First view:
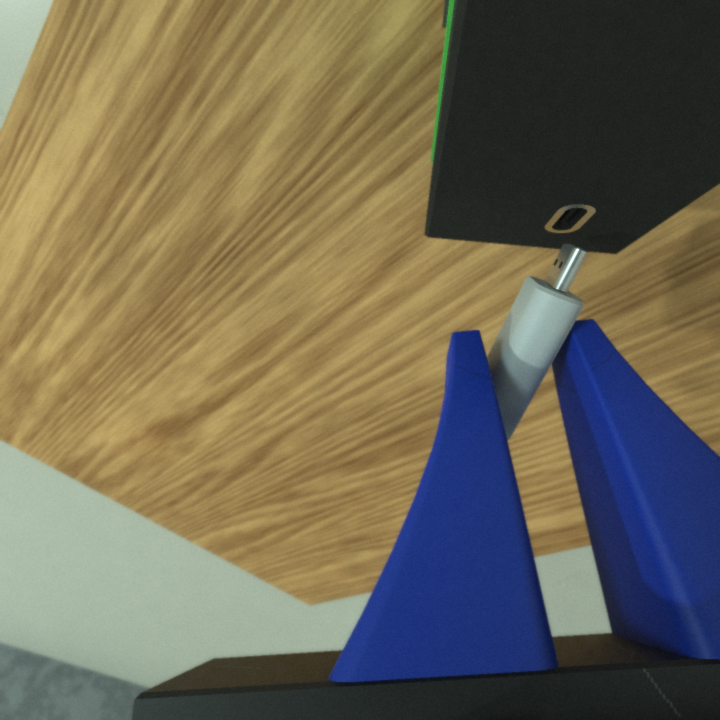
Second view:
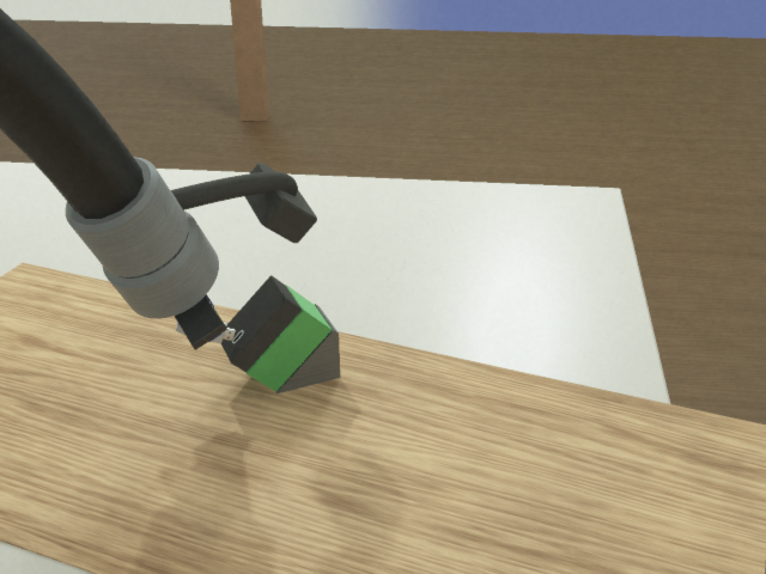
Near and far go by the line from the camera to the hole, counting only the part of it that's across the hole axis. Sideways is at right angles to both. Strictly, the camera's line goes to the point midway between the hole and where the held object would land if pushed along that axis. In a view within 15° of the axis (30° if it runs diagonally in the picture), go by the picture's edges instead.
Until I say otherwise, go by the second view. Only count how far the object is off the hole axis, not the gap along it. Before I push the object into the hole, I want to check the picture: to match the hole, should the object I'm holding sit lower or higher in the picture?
higher
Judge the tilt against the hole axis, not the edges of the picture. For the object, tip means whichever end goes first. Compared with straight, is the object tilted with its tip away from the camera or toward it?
It's tilted with its tip toward the camera.
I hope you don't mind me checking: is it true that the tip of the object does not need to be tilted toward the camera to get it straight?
Yes
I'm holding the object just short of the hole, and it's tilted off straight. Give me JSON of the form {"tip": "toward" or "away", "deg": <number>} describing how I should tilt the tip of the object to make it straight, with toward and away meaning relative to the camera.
{"tip": "away", "deg": 22}
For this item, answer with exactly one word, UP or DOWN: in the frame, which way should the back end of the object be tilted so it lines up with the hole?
UP
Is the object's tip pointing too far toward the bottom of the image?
No
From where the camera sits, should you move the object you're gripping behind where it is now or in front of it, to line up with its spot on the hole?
Behind
